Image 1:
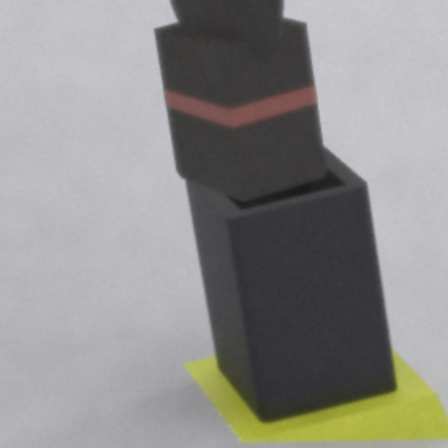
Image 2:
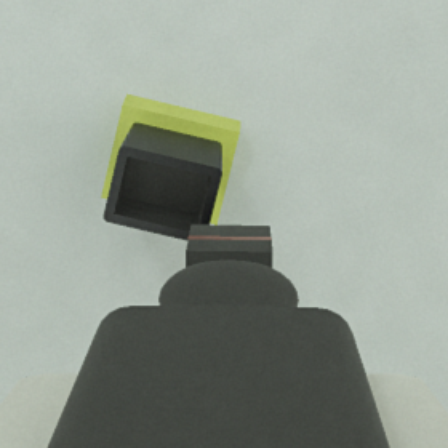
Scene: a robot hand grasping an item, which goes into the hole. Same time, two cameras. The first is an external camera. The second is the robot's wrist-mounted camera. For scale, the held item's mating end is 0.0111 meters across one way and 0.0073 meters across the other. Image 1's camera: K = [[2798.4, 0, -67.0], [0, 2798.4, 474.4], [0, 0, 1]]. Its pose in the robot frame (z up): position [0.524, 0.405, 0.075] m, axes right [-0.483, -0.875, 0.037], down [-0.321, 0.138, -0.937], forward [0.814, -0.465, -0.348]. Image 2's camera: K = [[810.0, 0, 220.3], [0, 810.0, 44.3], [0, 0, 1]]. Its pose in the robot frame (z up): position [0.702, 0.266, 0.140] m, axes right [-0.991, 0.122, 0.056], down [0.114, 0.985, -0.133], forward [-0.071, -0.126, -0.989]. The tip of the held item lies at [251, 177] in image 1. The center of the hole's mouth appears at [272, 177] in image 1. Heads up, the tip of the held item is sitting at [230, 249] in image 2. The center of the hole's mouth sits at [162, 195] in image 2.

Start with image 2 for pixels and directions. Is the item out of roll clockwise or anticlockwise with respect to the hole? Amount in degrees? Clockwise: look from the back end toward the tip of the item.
14° anticlockwise
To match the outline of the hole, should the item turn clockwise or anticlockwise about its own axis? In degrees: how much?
14° clockwise
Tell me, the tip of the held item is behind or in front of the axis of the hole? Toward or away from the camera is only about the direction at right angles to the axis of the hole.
Behind
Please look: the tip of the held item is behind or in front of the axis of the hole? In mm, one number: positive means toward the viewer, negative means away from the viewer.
-6
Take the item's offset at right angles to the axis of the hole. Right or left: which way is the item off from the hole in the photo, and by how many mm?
Right, 10 mm
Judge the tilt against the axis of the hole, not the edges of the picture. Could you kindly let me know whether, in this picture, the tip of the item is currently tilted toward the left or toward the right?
The tip is tilted toward the right.
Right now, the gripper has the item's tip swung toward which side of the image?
Right
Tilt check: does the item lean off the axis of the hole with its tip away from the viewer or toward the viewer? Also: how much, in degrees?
1° away
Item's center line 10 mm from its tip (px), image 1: [232, 51]
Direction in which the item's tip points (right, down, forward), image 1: [0.18, 0.92, 0.34]
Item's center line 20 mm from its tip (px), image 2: [228, 303]
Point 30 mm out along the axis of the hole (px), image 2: [143, 273]
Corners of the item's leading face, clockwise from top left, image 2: [193, 224], [267, 225], [267, 273], [193, 272]
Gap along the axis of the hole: 4 mm
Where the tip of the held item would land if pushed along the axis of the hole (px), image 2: [230, 239]
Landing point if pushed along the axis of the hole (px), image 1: [259, 226]
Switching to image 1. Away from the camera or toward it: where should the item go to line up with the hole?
Away from it
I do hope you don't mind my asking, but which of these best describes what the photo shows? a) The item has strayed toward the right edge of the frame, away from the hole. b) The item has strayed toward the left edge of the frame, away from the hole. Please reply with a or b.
b
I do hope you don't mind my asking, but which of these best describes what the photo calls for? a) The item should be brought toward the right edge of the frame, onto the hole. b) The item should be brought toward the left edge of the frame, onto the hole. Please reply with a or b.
a
